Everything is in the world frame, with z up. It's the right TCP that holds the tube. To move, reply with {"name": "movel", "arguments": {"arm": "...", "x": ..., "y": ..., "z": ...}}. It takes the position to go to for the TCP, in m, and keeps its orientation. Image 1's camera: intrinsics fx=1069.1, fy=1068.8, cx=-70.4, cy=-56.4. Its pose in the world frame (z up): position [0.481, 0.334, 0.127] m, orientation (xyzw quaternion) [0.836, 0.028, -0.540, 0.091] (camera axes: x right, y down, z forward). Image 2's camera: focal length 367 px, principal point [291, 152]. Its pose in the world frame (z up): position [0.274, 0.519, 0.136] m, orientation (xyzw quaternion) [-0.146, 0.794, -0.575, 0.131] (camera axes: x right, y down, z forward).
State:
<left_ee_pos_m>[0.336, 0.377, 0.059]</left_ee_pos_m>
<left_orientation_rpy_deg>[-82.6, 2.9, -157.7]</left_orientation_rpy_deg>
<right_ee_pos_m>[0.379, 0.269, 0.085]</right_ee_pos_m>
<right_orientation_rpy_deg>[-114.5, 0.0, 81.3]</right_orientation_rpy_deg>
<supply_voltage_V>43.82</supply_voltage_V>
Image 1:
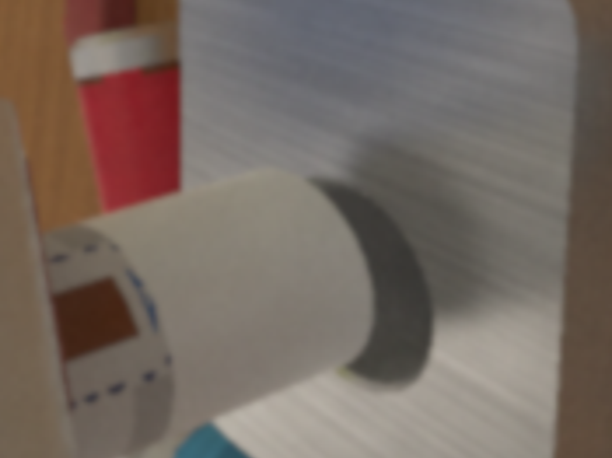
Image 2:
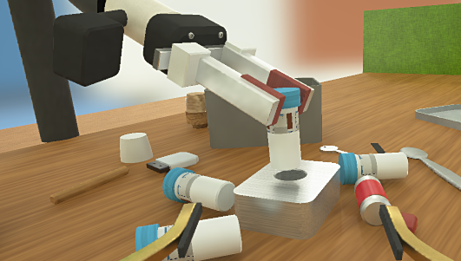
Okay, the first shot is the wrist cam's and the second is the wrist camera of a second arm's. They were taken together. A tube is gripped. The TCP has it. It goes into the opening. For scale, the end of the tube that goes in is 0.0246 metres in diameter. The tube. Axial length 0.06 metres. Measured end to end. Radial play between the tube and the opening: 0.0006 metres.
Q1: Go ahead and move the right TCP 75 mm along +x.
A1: {"name": "movel", "arguments": {"arm": "right", "x": 0.454, "y": 0.269, "z": 0.085}}
